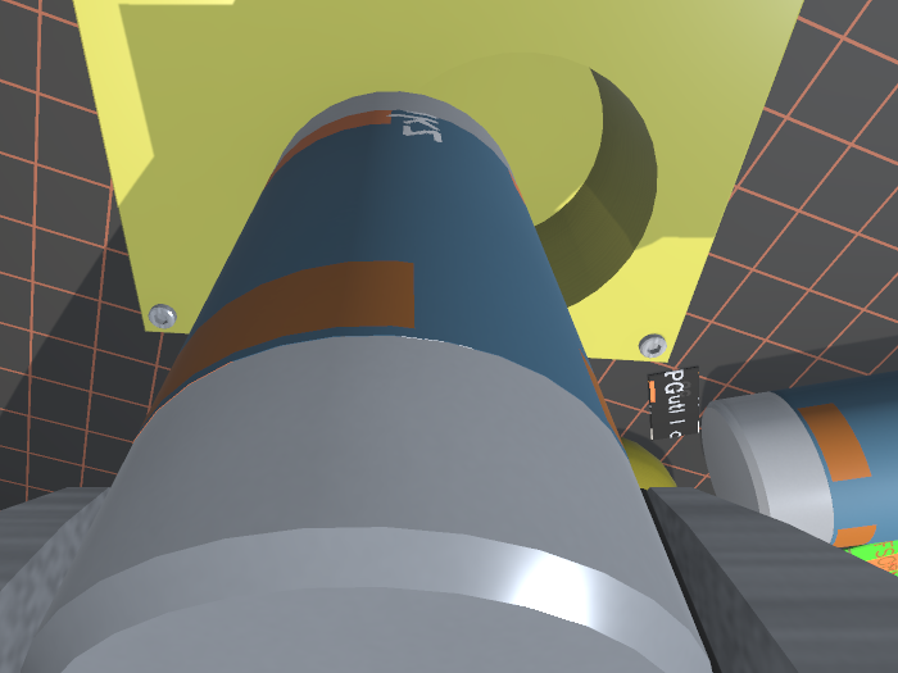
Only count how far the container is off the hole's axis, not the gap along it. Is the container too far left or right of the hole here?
left
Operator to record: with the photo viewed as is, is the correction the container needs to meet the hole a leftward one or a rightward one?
Rightward
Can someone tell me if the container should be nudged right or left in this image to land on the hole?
It should be nudged right.
